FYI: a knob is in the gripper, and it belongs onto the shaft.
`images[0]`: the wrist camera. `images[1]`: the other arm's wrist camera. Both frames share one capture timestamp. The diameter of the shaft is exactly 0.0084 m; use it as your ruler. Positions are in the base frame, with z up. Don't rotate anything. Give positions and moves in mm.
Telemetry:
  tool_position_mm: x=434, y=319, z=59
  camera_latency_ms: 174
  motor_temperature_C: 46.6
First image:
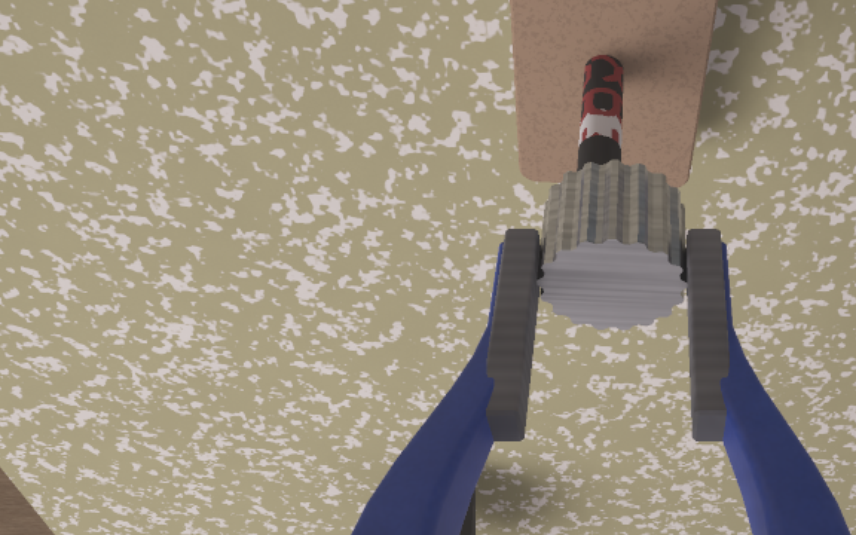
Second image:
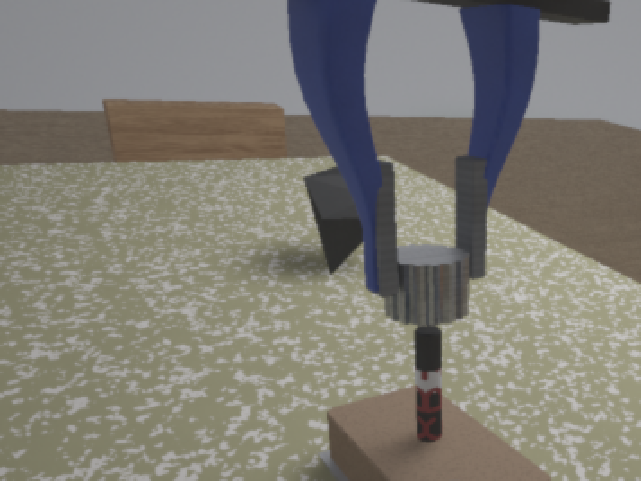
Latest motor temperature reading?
46.6 C
